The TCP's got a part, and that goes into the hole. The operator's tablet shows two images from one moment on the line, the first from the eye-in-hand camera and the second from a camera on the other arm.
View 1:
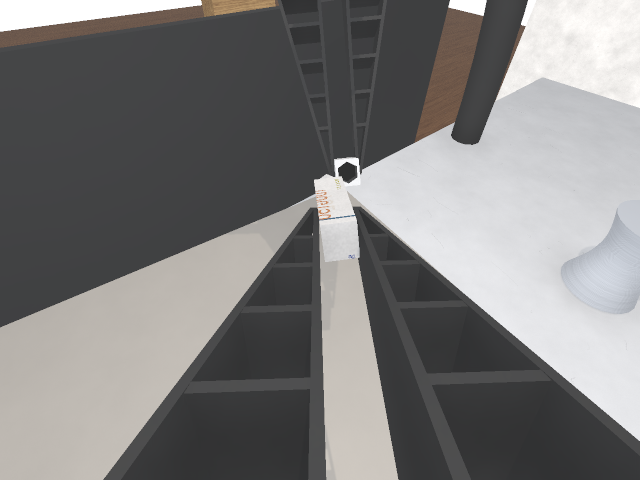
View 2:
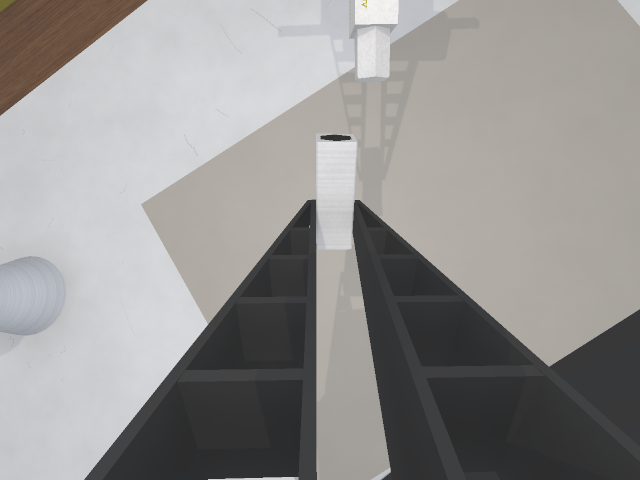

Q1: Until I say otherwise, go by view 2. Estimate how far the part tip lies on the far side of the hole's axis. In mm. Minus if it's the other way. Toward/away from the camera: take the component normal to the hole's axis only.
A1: 5
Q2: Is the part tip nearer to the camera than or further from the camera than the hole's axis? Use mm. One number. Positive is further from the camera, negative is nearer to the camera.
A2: 5
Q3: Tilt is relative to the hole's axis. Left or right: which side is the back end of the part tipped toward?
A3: Left
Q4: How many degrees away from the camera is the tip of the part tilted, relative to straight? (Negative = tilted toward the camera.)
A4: -10°
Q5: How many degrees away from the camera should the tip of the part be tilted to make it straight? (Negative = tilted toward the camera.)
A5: 10°
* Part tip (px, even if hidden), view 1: [327, 185]
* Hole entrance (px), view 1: [347, 172]
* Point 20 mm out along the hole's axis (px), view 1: [350, 175]
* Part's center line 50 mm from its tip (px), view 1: [337, 228]
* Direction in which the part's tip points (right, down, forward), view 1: [-0.06, -0.40, 0.91]
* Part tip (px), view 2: [371, 79]
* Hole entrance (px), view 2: [335, 137]
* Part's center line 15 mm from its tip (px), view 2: [371, 21]
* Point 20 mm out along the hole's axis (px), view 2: [337, 63]
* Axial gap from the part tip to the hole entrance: 16 mm
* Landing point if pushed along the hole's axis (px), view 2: [367, 135]
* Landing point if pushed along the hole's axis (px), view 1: [327, 182]
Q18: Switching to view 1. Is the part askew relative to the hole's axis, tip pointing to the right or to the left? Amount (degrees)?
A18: Left, 3 degrees
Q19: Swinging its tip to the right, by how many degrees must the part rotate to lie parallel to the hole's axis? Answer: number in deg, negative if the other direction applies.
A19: 3
